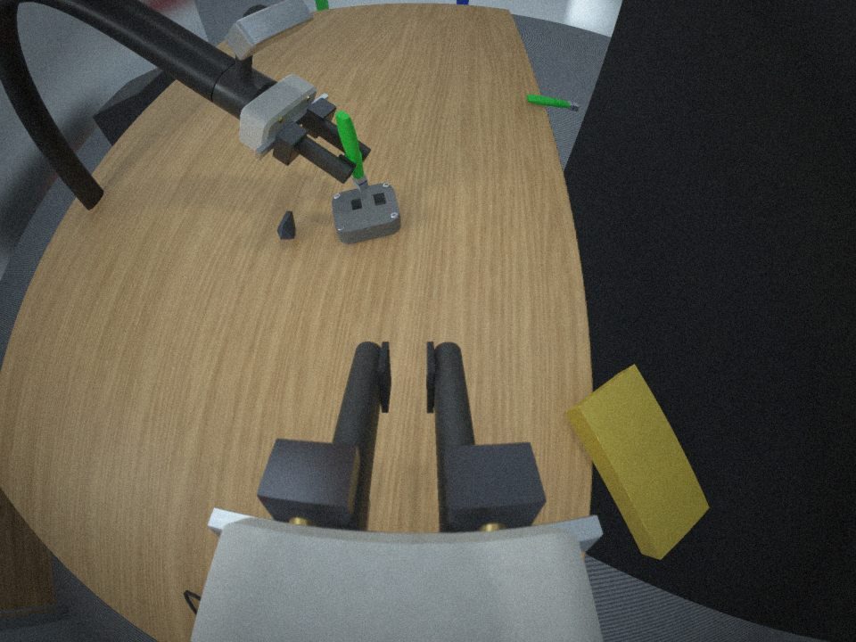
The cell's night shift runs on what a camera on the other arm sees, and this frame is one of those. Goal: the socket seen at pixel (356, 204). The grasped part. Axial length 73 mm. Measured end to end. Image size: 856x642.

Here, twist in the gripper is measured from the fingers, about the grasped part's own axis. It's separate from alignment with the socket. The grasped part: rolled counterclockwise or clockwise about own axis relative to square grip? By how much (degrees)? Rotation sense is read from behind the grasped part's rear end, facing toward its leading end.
29° clockwise
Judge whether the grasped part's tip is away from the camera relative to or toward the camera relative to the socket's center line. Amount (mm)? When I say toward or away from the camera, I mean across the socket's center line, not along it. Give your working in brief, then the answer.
Leading end at [361, 186], socket at [356, 204]
Gap along the axis ≈ 8.8 mm
Pushed straight in, it lands at [363, 193]
Its miss has a component of 8.6 px away from the camera
Scale that way ≈ 0.78 px/mm
Offset = 8.6 / 0.78 = 11.0 mm
=> 11.0 mm away
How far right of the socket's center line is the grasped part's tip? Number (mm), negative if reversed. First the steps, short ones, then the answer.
Leading end at [361, 186], socket at [356, 204]
Gap along the axis ≈ 8.8 mm
Pushed straight in, it lands at [363, 193]
Its miss has a component of 8.7 px right
Scale that way ≈ 1.15 px/mm
Offset = 8.7 / 1.15 = 7.6 mm
=> 7.6
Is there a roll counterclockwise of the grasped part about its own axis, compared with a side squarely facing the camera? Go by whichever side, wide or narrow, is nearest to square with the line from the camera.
Yes
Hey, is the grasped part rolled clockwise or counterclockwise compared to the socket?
Counterclockwise
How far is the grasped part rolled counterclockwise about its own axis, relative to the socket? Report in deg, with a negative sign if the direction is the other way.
23
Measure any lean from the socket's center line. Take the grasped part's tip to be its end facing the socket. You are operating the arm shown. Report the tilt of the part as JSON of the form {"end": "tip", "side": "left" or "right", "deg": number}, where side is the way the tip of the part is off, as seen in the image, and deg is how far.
{"end": "tip", "side": "right", "deg": 2}
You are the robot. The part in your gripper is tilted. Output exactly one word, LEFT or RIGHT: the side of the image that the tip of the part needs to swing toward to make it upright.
LEFT
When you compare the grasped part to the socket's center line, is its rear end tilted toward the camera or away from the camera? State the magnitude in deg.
2° away
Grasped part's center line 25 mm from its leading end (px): [355, 164]
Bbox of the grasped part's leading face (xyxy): [354, 181, 368, 192]
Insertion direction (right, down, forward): [0.00, 0.40, 0.92]
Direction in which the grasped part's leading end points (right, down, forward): [0.05, 0.42, 0.91]
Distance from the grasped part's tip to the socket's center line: 13.3 mm
